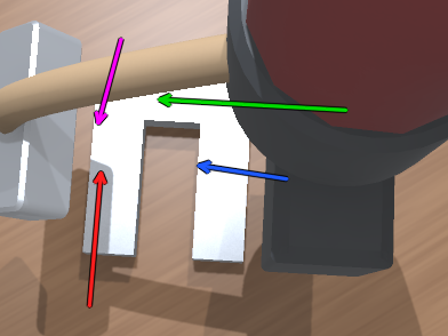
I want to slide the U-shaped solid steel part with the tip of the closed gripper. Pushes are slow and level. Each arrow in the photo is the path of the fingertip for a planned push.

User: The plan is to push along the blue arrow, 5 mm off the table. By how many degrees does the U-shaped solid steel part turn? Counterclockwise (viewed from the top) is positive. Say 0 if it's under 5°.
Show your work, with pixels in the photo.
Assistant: The push goes from [286, 179] to [199, 165].
In the photo, it goes mostly left.
The center of mass is at [170, 157].
The push's line passes through the center of mass.
Pushing left, through the center of mass, slides it with almost no turn.
Answer: 0
